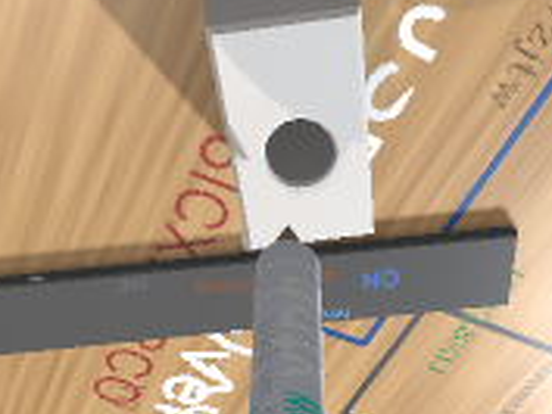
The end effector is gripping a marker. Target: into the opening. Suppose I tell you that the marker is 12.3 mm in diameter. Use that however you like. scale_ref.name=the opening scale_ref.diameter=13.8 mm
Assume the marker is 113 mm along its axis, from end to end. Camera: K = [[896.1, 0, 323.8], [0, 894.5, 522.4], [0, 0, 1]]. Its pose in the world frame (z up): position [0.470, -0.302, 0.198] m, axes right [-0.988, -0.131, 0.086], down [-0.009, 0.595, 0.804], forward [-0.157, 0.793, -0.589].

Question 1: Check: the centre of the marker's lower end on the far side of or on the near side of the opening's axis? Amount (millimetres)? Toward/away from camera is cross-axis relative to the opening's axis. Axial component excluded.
Far side, 11 mm

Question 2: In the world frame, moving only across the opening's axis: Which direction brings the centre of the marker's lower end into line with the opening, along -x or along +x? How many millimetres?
-x, 2 mm

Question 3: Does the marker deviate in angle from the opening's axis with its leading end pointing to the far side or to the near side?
Far side

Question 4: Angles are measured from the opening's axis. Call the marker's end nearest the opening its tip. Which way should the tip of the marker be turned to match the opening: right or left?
Left

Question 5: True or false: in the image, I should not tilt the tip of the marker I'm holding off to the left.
False

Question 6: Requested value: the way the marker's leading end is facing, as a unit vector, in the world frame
[-0.07, 0.09, -0.99]

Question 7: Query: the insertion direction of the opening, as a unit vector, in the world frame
[0.00, 0.00, -1.00]

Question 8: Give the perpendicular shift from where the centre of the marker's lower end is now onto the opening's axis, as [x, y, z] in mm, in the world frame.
[-1.6, -12.0, 0.0]

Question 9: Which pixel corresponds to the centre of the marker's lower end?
(288, 228)

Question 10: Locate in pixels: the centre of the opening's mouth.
(299, 153)

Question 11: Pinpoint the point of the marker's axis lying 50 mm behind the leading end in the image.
(287, 385)

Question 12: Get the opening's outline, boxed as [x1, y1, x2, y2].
[265, 120, 334, 184]

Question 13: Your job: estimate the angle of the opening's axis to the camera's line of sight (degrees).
31°

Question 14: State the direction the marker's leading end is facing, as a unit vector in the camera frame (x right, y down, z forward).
[-0.02, -0.74, 0.67]

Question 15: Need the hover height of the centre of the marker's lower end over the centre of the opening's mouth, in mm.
8 mm

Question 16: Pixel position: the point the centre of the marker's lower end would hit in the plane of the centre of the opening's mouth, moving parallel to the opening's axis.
(285, 205)
